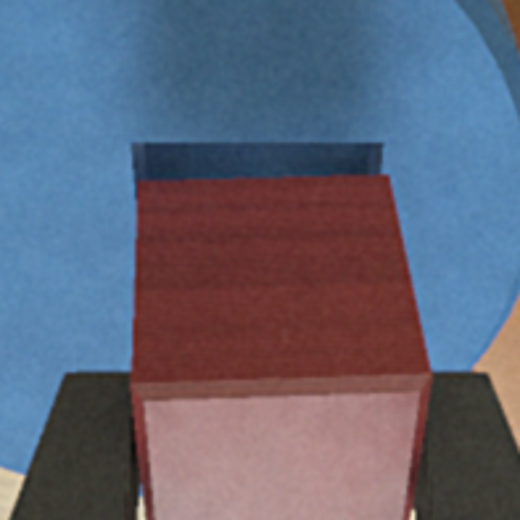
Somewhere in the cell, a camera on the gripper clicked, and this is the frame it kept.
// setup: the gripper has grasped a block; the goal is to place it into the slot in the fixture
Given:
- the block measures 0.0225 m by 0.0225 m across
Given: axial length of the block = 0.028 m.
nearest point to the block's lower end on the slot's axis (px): (257, 307)
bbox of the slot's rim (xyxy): [130, 142, 383, 335]
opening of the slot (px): (257, 246)
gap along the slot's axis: 10.0 mm

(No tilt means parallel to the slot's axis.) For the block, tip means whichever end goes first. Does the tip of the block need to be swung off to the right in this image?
Yes.

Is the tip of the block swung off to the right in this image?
No.

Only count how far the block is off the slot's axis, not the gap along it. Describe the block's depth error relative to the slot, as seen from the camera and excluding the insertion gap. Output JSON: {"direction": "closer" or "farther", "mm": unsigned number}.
{"direction": "closer", "mm": 4.4}

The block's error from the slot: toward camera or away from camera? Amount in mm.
Toward camera, 4.4 mm.

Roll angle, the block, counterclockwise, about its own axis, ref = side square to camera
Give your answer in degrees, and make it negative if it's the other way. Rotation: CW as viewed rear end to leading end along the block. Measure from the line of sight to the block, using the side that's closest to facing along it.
-4
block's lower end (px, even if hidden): (262, 271)
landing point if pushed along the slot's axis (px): (262, 211)
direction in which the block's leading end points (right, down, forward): [-0.05, -0.73, 0.68]
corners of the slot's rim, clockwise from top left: (130, 142), (383, 142), (366, 335), (147, 335)

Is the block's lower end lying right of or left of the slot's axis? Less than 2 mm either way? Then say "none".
none

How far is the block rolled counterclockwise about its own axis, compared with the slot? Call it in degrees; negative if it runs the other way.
0
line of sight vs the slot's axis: 36°
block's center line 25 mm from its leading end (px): (278, 462)
